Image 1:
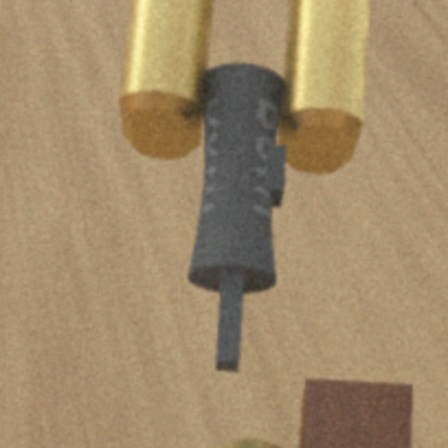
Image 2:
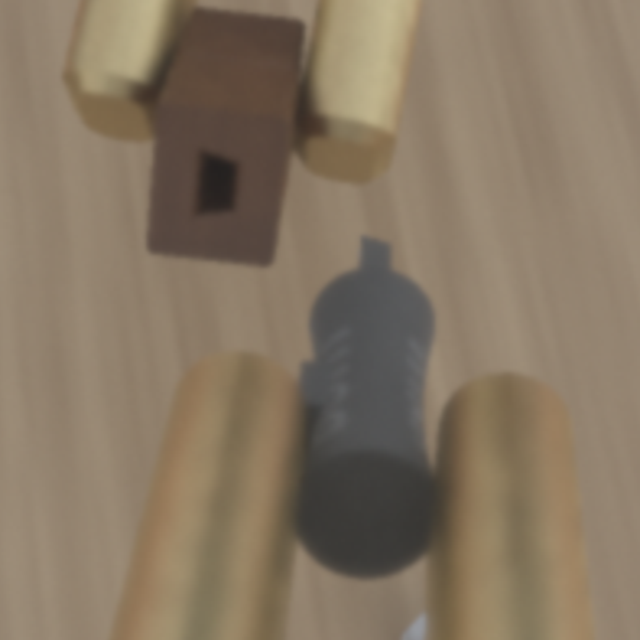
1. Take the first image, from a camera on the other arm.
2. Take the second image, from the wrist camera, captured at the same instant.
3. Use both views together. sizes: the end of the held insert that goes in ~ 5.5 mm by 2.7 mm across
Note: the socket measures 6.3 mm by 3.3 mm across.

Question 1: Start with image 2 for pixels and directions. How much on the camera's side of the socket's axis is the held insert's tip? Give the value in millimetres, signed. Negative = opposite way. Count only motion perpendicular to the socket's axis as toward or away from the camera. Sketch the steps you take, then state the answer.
Image 2: leading end at (374, 262), socket at (216, 186)
Image 1: leading end at (227, 366), socket at (355, 394)
Let g be the gap along the axis, d the offset away from image 2's camera, and s the offset to the right in image 2
s ≈ 14.4 mm
In image 2 it looks 3.1 mm out along the axis: 0.44 g + 0.89 d - 0.09 s = 3.1
In image 1 it looks 2.5 mm out along the axis: 0.98 g - 0.2 d = 2.5
Solving: g = 3.2 mm, d = 3.3 mm
Answer: -3.3
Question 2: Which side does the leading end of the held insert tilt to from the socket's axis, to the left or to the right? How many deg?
1° left
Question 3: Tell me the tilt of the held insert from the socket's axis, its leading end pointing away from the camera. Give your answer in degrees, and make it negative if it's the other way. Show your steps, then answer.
Leading end at (374, 262)
30 mm back along its center line: (367, 470)
If it were straight, that would be at (361, 459)
The difference has a component of 10.8 px further from the camera
At about 11.93 px/mm, that's 10.8 / 11.93 = 0.9 mm
Its tail end leans asin(0.9 / 30) = 2° that way, so its leading end points nearer to the camera
Answer: -2
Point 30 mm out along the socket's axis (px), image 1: (366, 140)
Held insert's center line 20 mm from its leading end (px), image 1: (236, 200)
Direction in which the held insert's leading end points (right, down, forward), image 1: [-0.02, 0.95, -0.32]
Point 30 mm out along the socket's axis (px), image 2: (172, 366)
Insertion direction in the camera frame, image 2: [0.02, -0.39, 0.92]
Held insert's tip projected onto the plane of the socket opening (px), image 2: (375, 246)
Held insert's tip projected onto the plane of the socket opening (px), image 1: (225, 394)
